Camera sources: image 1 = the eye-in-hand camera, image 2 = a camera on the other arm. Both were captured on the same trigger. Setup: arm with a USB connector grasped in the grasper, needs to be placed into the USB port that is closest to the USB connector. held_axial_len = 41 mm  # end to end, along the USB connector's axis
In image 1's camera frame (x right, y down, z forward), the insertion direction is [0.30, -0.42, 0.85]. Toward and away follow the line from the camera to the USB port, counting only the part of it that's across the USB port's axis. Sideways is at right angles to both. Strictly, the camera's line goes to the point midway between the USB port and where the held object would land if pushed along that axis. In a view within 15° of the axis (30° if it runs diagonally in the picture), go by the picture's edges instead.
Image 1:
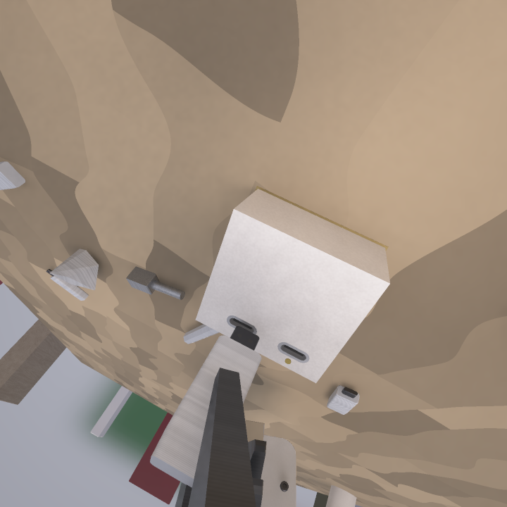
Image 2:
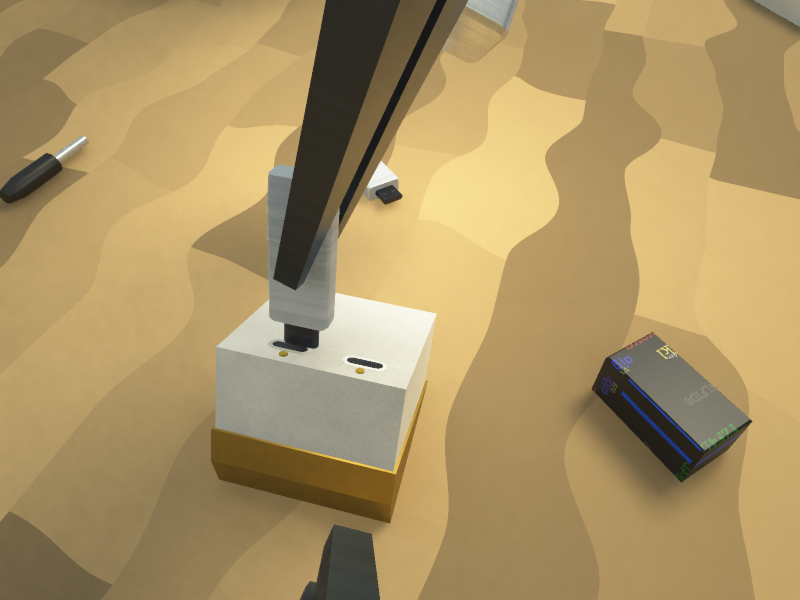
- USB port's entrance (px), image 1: [241, 325]
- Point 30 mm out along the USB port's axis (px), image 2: [298, 223]

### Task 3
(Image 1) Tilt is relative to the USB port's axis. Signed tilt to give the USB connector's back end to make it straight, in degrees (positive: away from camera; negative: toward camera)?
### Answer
-8.7°

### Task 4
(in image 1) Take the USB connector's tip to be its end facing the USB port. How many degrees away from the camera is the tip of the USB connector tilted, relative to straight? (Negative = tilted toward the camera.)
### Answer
-8.7°

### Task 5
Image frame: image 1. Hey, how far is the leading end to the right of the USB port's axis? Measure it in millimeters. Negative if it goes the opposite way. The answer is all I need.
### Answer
2.7
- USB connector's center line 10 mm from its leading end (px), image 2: [302, 307]
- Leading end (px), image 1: [247, 332]
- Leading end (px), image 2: [301, 343]

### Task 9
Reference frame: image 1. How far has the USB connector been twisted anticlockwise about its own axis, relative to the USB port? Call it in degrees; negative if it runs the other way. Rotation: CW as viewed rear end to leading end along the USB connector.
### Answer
0.0
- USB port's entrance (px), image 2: [290, 346]
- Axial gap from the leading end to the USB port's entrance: 1.5 mm
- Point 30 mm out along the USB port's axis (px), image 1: [199, 404]
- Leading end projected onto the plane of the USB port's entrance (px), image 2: [301, 349]
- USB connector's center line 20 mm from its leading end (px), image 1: [220, 387]
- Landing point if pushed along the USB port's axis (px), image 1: [249, 329]
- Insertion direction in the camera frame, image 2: [-0.13, 0.91, 0.39]
